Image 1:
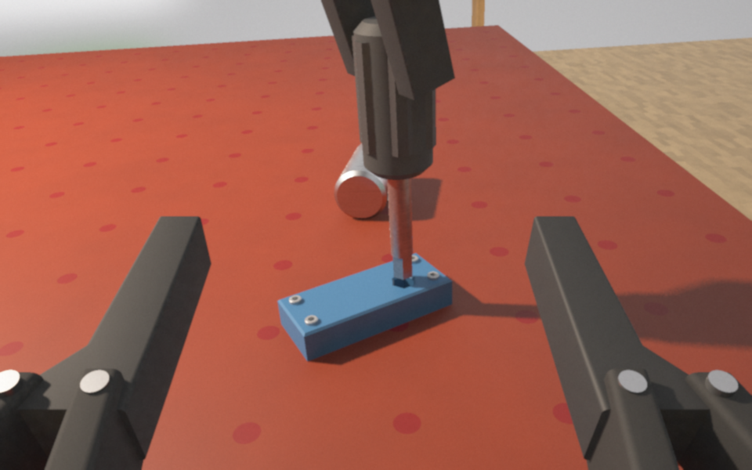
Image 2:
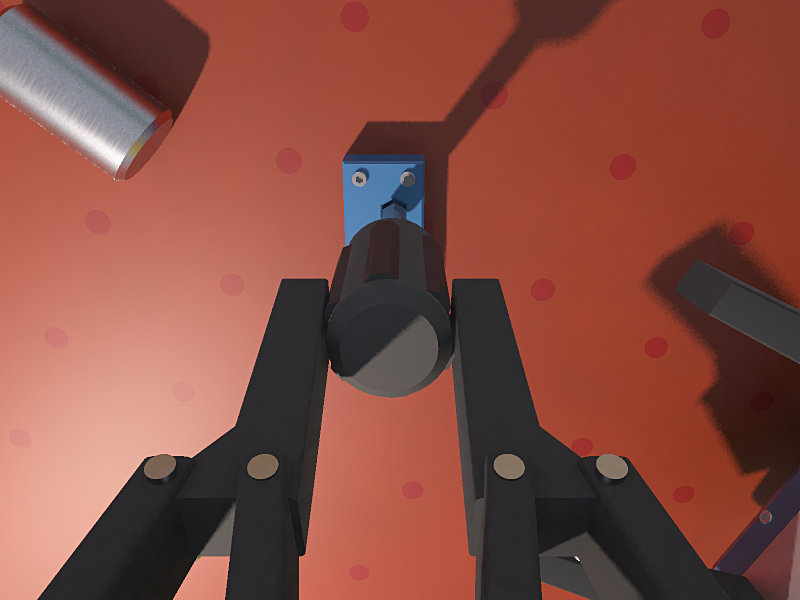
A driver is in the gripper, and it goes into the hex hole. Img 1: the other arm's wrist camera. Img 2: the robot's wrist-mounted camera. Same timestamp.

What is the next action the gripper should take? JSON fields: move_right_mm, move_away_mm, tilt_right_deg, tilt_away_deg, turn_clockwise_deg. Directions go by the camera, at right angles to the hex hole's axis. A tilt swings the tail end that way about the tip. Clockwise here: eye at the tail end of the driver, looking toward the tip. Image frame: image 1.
{"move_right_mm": 0.2, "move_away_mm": 0.1, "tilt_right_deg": 0, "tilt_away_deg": 0, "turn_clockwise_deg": 0}
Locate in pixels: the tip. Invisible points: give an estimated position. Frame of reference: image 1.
(403, 274)
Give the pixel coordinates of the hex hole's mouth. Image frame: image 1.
(403, 281)
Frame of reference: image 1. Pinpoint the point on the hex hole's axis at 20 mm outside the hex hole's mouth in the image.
(402, 237)
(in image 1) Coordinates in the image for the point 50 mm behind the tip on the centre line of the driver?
(397, 156)
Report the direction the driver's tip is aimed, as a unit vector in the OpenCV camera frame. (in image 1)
[0.06, 0.88, 0.48]
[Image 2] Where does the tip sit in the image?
(394, 215)
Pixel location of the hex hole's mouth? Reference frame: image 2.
(394, 212)
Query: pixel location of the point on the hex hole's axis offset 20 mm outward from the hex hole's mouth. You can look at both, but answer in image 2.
(394, 229)
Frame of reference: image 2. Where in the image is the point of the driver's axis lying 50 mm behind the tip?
(392, 267)
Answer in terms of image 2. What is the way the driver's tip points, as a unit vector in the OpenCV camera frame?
[0.00, -0.38, 0.92]
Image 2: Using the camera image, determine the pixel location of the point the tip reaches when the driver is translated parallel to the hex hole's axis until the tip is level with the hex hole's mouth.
(394, 212)
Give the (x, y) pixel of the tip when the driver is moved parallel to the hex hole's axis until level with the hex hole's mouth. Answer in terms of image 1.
(403, 281)
